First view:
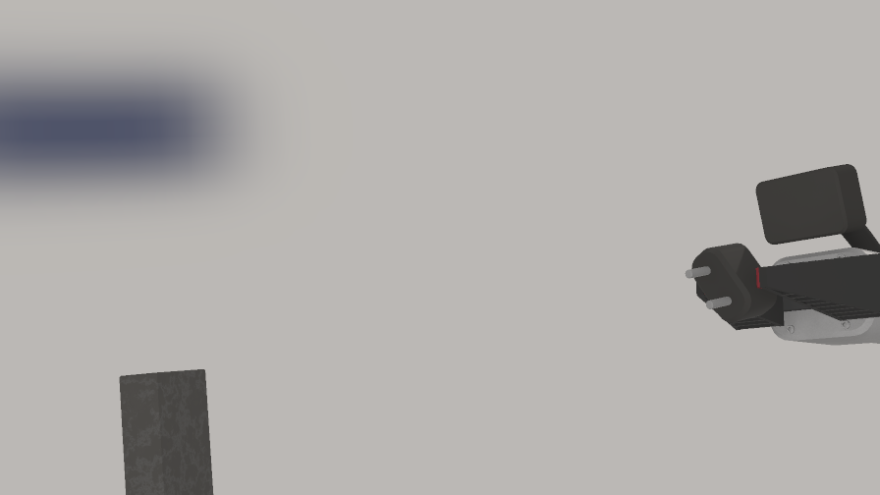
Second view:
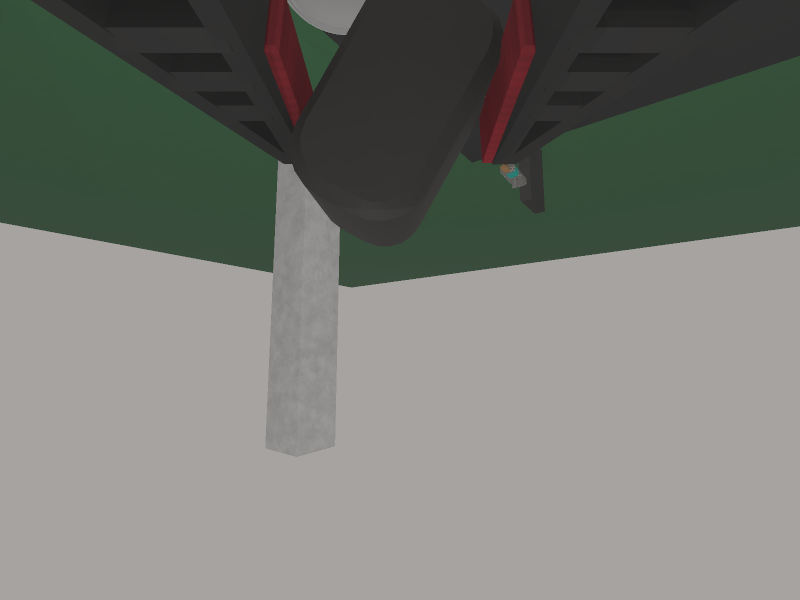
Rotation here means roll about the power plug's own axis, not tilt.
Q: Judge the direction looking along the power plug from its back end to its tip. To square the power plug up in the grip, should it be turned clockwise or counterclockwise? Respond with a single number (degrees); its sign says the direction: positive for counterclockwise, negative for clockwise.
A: 29
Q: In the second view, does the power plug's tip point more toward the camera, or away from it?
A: away
